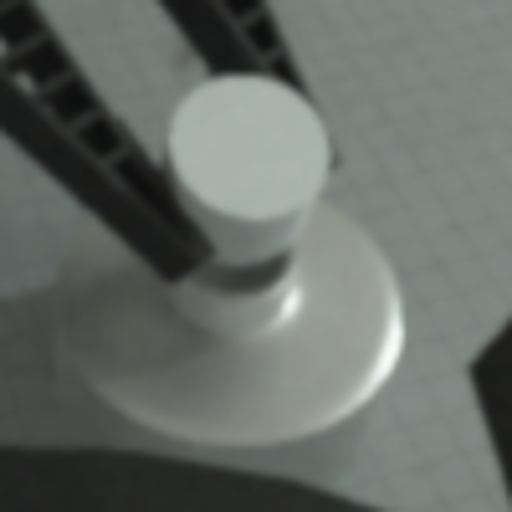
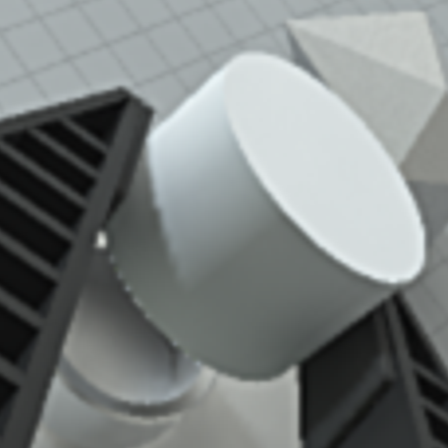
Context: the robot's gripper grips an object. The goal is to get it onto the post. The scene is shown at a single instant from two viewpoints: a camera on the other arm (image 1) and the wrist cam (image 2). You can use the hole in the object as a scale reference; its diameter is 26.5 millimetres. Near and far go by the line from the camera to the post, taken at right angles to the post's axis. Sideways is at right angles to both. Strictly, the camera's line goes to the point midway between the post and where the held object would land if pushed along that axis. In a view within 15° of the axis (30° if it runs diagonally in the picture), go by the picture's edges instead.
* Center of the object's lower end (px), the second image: (202, 268)
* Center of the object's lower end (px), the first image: (232, 194)
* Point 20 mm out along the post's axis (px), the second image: (210, 243)
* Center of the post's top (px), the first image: (233, 250)
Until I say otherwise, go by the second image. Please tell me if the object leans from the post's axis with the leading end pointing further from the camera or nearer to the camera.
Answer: Nearer
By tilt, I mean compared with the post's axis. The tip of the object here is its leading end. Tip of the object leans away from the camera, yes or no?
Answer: No
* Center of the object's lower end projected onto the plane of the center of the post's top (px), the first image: (226, 251)
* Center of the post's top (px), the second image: (130, 322)
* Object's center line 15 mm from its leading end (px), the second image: (295, 191)
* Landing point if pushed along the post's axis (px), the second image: (135, 332)
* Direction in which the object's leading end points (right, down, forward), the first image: [-0.15, 0.56, 0.82]
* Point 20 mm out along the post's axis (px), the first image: (240, 181)
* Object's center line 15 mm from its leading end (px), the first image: (245, 158)
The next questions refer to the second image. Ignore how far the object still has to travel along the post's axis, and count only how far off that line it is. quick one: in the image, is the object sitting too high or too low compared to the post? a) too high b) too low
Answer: b
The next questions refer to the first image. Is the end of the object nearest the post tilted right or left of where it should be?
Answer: left
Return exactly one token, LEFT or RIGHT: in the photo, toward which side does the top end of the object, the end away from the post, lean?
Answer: RIGHT
